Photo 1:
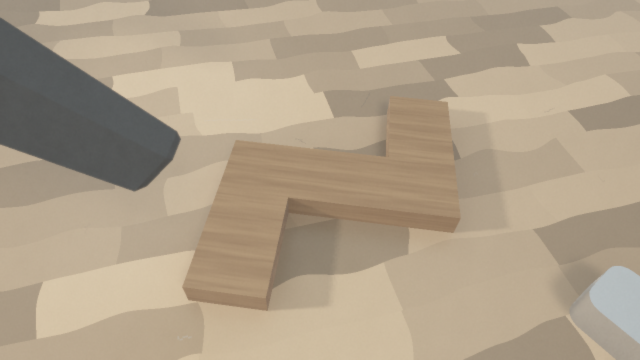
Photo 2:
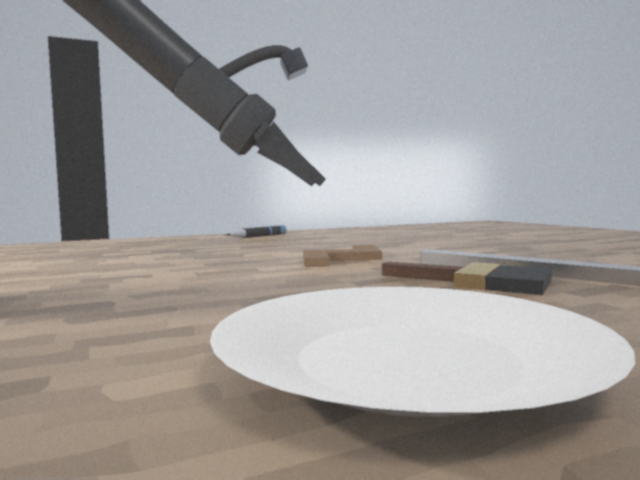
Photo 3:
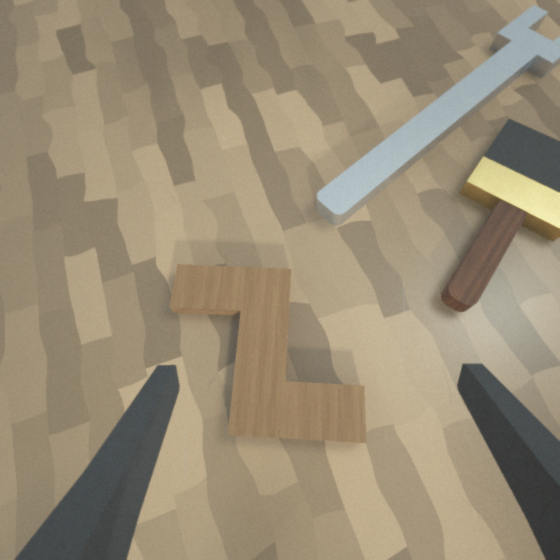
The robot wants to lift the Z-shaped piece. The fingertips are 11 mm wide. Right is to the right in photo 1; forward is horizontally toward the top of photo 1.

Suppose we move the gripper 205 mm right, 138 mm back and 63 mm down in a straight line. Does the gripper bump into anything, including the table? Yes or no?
No
